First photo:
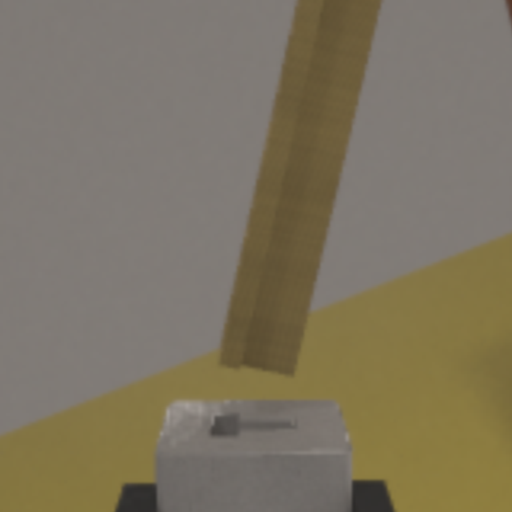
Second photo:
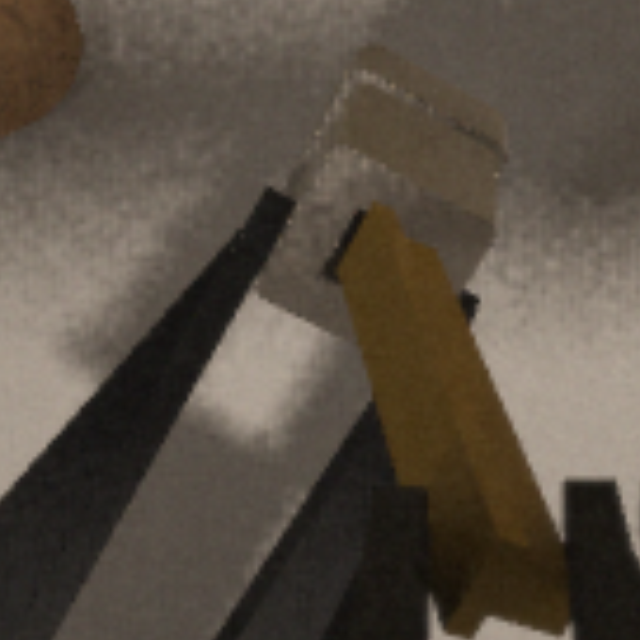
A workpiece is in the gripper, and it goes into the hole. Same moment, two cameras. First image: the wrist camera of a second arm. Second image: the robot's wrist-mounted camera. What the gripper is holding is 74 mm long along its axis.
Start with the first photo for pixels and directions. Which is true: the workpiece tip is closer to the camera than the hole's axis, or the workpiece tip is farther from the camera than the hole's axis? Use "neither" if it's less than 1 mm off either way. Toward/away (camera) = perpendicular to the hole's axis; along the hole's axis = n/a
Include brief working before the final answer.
The first photo: leading end at (255, 365), hole at (253, 423)
The second photo: leading end at (391, 250), hole at (374, 261)
Let g be the gap along the axis, d the offset away from the first photo's camera, and s the offset to the right in the first photo
s ≈ 0.3 mm
In the first photo it looks 8.1 mm out along the axis: 0.96 g + 0.28 d = 8.1
In the second photo it looks -1.9 mm out along the axis: 0.35 g - 0.89 d + 0.28 s = -1.9
Solving: g = 7.0 mm, d = 5.0 mm
Answer: farther
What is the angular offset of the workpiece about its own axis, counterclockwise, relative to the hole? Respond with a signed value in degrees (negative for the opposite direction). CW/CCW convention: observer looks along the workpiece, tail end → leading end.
2
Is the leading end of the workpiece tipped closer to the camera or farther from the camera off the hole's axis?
closer
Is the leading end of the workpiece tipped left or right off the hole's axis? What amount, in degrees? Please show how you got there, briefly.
Leading end at (255, 365)
30 mm back along its center line: (304, 152)
If it were straight, that would be at (253, 147)
The difference has a component of 50.9 px right
At about 7.43 px/mm, that's 50.9 / 7.43 = 6.9 mm
Its tail end leans asin(6.9 / 30) = 13° that way, so its leading end points left
Answer: left, 13°
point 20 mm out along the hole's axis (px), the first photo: (252, 278)
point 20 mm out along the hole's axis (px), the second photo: (363, 318)
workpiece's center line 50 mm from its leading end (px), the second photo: (468, 454)
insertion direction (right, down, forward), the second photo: [-0.03, -0.37, 0.93]
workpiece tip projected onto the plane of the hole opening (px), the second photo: (394, 232)
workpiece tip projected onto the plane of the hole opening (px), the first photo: (256, 413)
